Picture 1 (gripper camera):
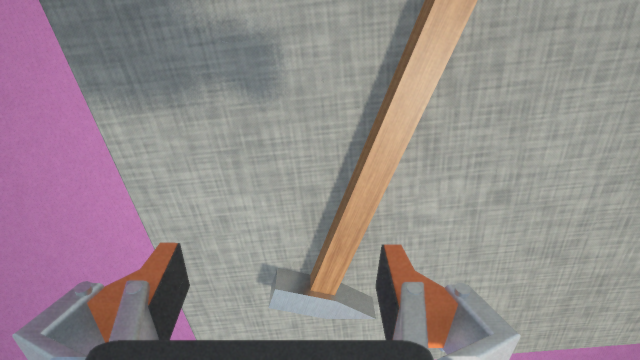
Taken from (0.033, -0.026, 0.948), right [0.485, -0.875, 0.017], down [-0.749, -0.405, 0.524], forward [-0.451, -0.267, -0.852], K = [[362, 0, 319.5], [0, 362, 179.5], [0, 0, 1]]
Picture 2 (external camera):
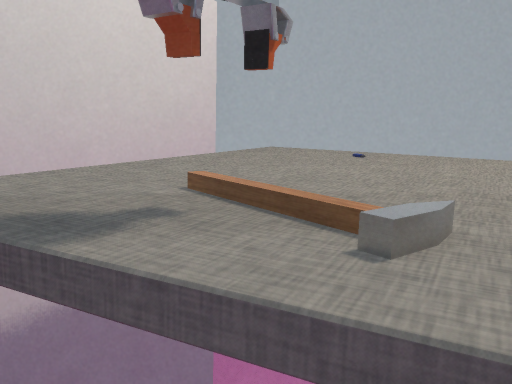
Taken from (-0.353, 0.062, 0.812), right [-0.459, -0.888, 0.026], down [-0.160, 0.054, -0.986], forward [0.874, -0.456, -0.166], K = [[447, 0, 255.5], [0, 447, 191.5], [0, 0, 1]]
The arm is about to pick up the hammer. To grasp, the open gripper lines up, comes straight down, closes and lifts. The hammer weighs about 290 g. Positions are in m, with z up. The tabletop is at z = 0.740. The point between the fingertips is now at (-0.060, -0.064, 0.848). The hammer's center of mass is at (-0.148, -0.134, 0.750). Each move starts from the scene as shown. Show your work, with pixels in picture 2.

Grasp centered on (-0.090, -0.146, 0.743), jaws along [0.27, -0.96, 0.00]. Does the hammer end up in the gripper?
Open fingertips: (307, 219) and (366, 206)
Their height above the table: 0.003 m
Way in: clear.
The fingers overlap it by 0.013 m from their tips.
Width at the pads: 0.027 m
Once gripped, the pads press on it head-on.
Weight: about 290 g
Center of mass: (381, 220), 0.053 m horizontally from the middle of where it's gripped
The pads can hold that.
Answer: Yes.

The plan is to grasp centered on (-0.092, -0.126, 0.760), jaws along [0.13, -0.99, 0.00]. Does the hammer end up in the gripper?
Open fingertips: (279, 195) and (354, 187)
Their height above the table: 0.020 m
Way in: clear.
Between the pads: nothing. They close 0.004 m short of it.
Answer: No

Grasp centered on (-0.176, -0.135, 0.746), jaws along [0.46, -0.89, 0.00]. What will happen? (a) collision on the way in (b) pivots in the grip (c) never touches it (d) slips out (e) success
Open fingertips: (397, 253) and (433, 226)
Their height above the table: 0.006 m
Way in: a finger hits the hammer at (449, 204).
Answer: a
